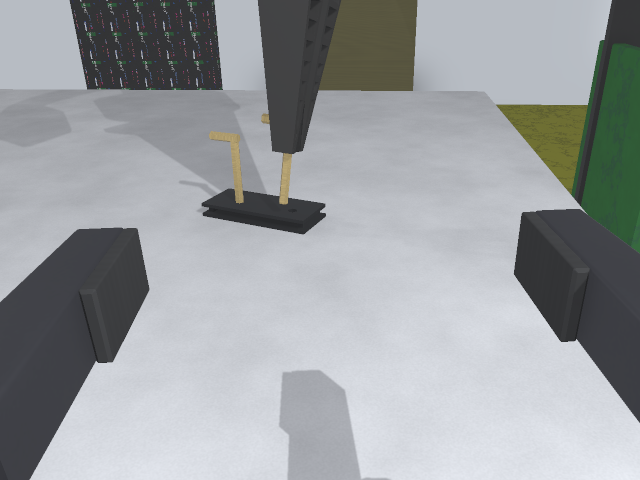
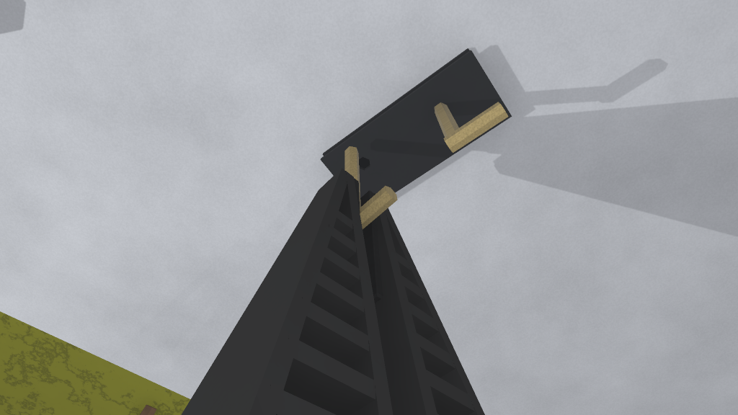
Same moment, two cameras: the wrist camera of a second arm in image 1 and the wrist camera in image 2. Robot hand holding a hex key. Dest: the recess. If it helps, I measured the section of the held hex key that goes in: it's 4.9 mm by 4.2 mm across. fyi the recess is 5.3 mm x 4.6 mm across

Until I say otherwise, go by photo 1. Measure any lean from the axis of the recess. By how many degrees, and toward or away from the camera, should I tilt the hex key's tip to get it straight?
8 degrees, away from the camera.
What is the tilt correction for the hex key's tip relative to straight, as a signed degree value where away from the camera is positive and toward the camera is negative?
+8°
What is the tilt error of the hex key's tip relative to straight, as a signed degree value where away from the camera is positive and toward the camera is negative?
-8°
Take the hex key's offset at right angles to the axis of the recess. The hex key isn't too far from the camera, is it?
No, it isn't.
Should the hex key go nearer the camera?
No
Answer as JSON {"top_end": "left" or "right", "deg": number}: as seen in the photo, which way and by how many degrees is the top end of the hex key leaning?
{"top_end": "right", "deg": 8}
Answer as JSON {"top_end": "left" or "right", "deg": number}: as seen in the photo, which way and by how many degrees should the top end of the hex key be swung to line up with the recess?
{"top_end": "left", "deg": 8}
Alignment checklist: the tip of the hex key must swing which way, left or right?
right
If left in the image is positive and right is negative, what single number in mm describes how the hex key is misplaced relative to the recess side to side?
+4.7 mm
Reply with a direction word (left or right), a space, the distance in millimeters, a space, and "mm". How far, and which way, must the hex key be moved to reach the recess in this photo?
right 4.7 mm
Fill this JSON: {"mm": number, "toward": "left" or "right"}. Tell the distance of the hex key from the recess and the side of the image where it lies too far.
{"mm": 4.7, "toward": "left"}
